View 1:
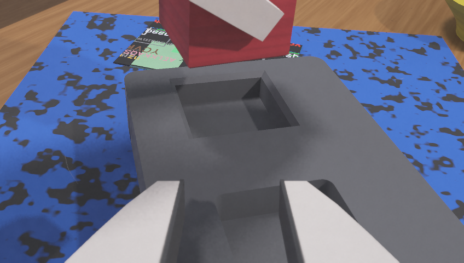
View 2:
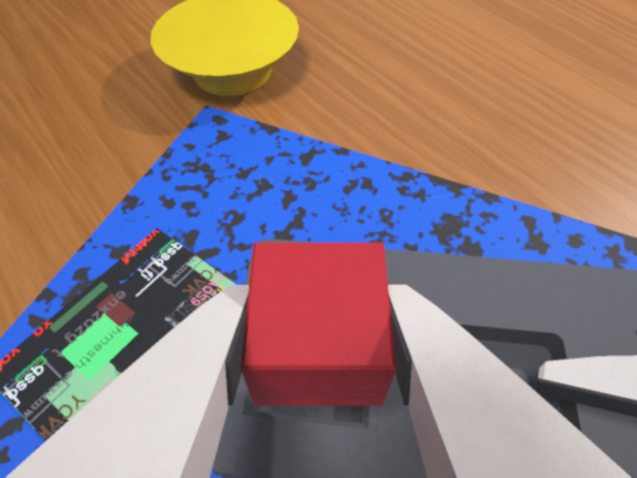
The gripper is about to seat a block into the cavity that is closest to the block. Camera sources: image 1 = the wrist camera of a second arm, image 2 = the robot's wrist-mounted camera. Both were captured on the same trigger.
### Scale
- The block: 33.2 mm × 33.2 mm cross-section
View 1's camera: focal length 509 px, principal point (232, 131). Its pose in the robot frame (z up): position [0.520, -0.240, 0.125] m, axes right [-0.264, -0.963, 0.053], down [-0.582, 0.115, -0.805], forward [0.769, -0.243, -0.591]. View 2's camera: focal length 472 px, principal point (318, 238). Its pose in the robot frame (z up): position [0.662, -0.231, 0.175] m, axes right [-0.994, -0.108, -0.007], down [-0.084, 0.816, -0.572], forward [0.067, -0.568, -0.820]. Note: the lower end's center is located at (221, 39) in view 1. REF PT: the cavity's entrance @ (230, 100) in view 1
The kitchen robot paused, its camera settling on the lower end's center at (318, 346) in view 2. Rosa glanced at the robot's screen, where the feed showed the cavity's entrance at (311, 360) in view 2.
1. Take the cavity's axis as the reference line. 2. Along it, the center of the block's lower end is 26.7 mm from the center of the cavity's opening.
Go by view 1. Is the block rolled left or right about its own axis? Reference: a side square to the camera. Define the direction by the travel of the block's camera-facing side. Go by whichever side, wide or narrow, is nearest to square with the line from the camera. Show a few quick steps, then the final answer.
Across its lower end, its midline runs from (175, 44) to (264, 34)
Square to the camera, that would run from (173, 36) to (268, 42)
So it's rolled about 22° right
Answer: right
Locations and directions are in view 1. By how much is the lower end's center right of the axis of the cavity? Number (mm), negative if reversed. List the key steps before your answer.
Lower end at (221, 39), cavity at (230, 100)
Gap along the axis ≈ 26.7 mm
Pushed straight in, it lands at (218, 106)
Its miss has a component of 12.3 px left
Scale that way ≈ 2.74 px/mm
Offset = 12.3 / 2.74 = 4.5 mm
Answer: -4.5
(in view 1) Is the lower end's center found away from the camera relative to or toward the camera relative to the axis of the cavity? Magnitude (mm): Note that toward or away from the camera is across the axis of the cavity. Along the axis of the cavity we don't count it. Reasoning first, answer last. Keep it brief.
View 1: lower end at (221, 39), cavity at (230, 100)
View 2: lower end at (318, 346), cavity at (311, 360)
Let g be the gap along the axis, d the offset away from view 1's camera, and s the offset to the right in view 1
s ≈ -4.5 mm
In view 1 it looks 20.0 mm out along the axis: 0.84 g + 0.54 d + 0.01 s = 20.0
In view 2 it looks 2.0 mm across the axis (right is positive): -0.9 d + 0.43 s = 2.0
Solving: g = 26.7 mm, d = -4.4 mm
Answer: toward, 4.4 mm
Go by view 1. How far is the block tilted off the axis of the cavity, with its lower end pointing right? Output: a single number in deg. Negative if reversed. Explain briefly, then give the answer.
Lower end at (221, 39)
10 mm back along its center line: (222, 10)
If it were straight, that would be at (222, 10)
The difference has a component of 0.4 px right
At about 3.13 px/mm, that's 0.4 / 3.13 = 0.1 mm
Its top leans asin(0.1 / 10) = 1° that way, so its lower end points left
Answer: -1
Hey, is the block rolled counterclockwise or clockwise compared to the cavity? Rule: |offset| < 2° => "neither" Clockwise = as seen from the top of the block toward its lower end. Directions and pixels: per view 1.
counterclockwise
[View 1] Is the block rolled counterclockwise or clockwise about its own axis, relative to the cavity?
counterclockwise
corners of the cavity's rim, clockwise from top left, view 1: (174, 80), (261, 72), (292, 122), (193, 134)
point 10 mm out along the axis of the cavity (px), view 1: (232, 77)
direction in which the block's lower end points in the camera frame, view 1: [-0.07, 0.80, 0.59]
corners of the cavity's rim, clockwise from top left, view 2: (268, 307), (367, 317), (362, 421), (249, 409)
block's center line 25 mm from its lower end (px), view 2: (318, 304)
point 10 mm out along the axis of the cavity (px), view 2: (311, 349)
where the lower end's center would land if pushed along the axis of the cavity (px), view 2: (319, 377)
